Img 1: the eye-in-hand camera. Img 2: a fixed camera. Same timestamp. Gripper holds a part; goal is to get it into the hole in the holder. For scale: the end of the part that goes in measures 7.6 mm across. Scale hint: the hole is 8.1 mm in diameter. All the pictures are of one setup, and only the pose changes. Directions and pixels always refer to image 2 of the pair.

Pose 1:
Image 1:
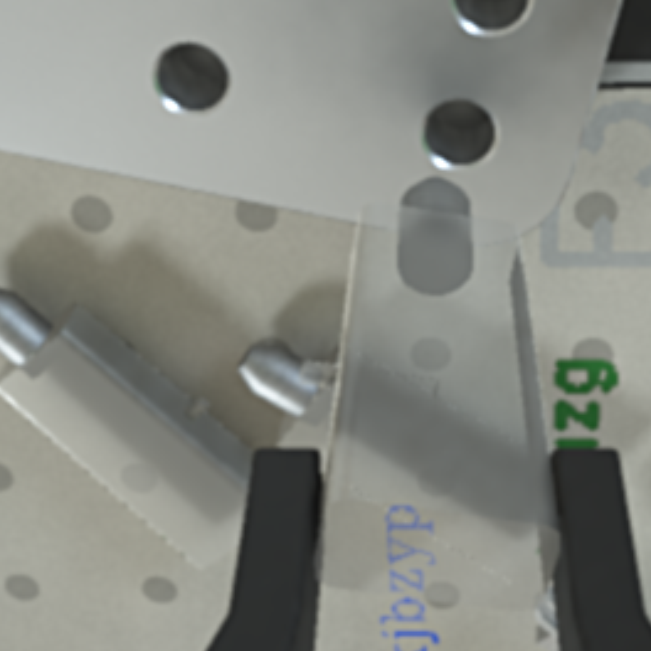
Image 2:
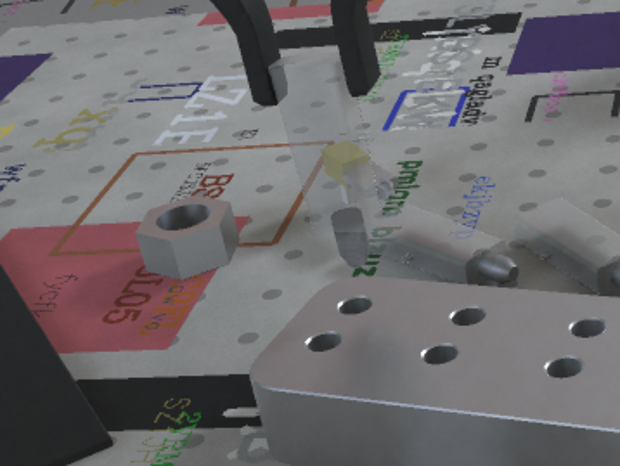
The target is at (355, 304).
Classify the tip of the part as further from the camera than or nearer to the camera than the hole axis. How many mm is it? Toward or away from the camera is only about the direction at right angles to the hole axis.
1.2 mm further

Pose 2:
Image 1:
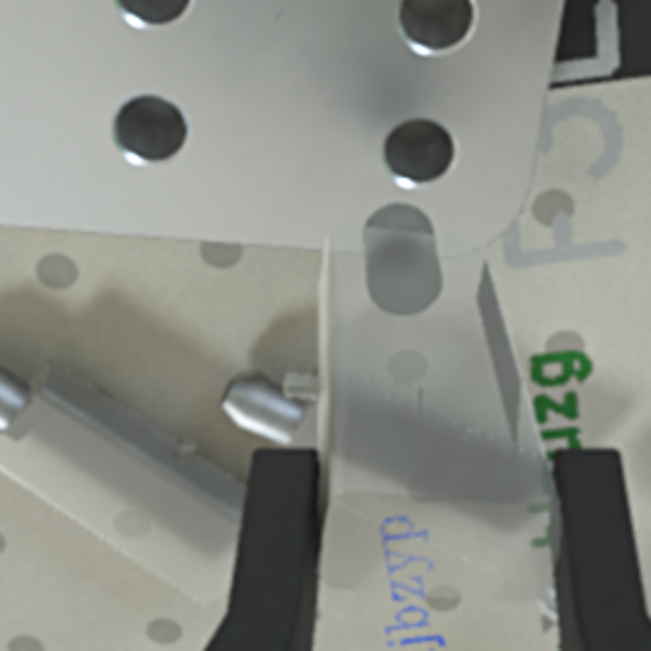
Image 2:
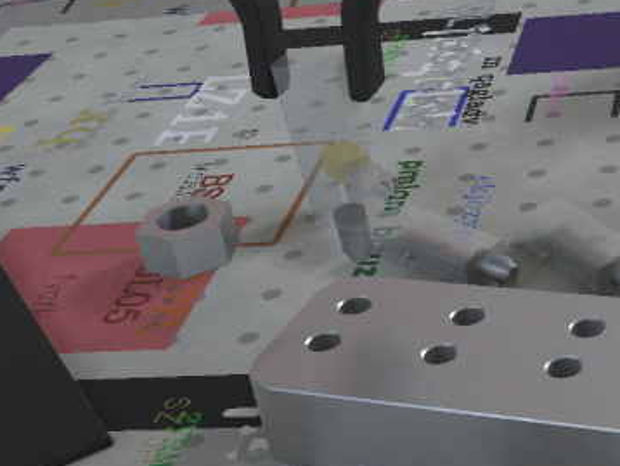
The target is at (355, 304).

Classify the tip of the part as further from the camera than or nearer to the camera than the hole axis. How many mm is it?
0.5 mm further

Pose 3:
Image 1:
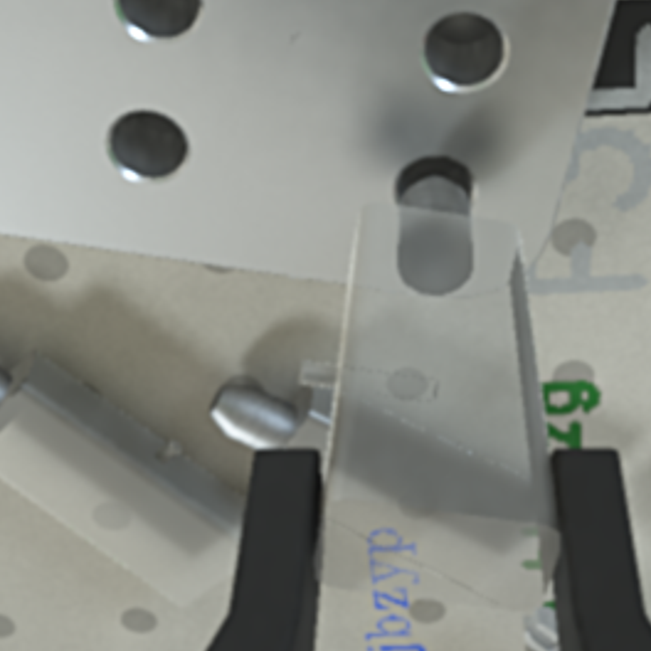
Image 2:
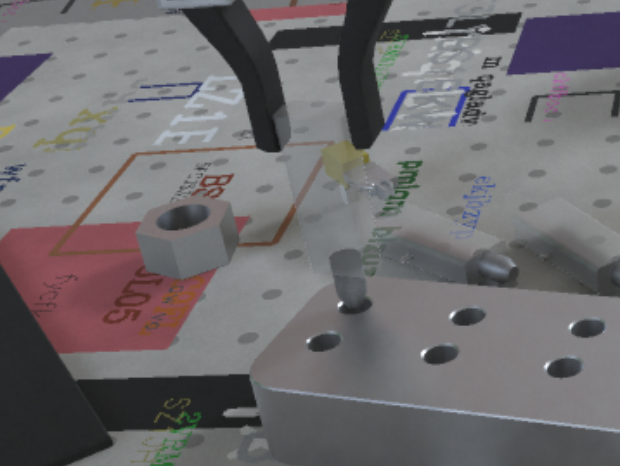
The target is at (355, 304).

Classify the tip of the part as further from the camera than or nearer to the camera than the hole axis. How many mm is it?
0.0 mm

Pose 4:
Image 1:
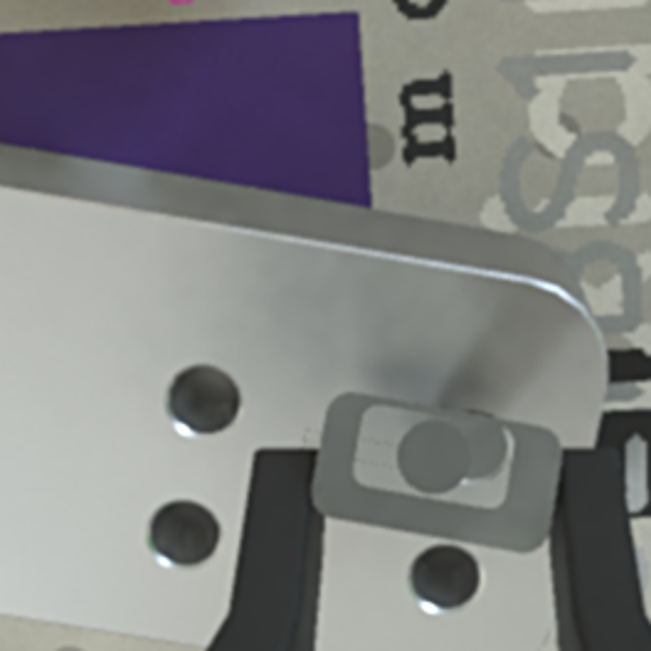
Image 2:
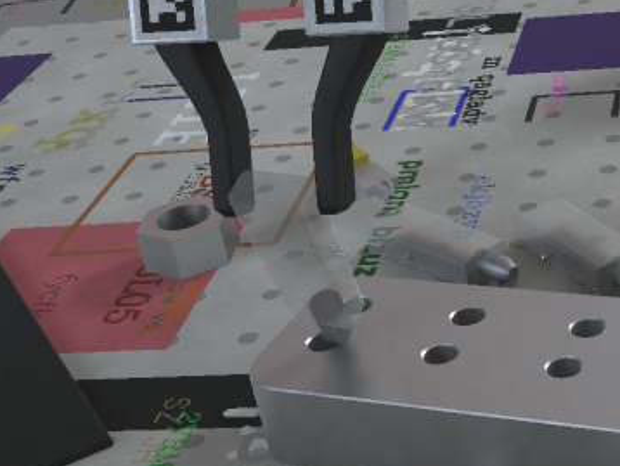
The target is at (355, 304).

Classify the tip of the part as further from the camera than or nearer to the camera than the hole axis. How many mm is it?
15.2 mm nearer

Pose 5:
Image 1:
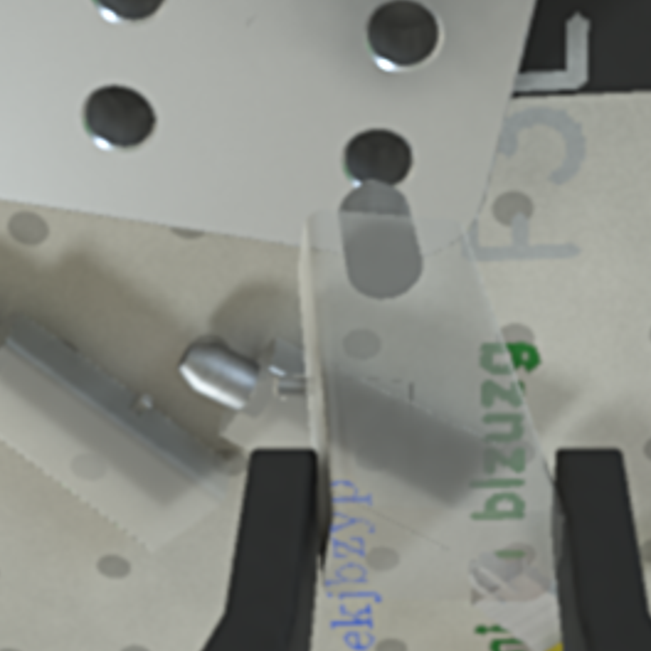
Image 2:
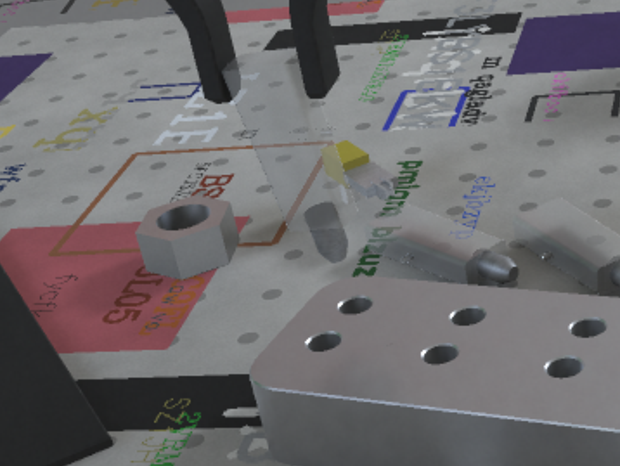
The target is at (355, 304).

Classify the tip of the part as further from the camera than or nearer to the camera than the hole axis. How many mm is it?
4.7 mm nearer

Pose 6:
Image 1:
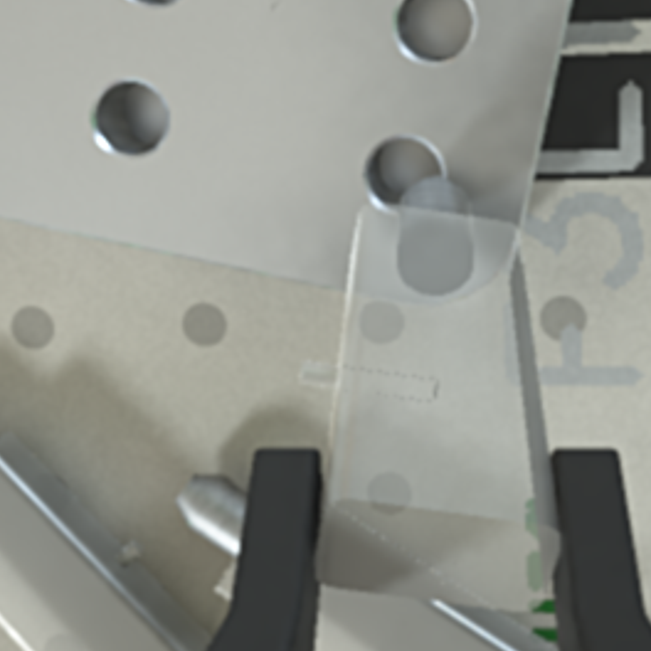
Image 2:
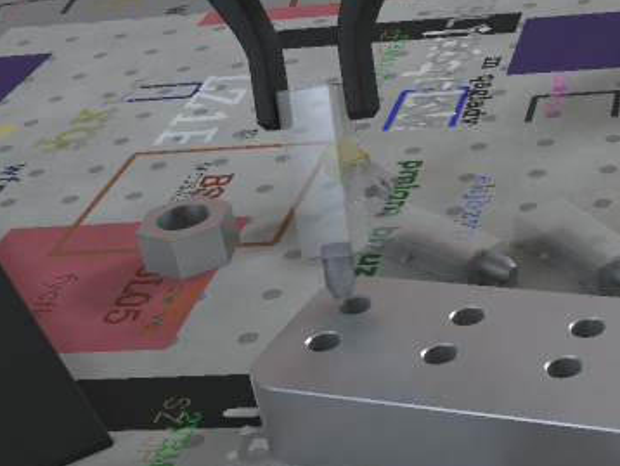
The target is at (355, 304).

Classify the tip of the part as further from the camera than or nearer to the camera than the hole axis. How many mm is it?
2.8 mm further
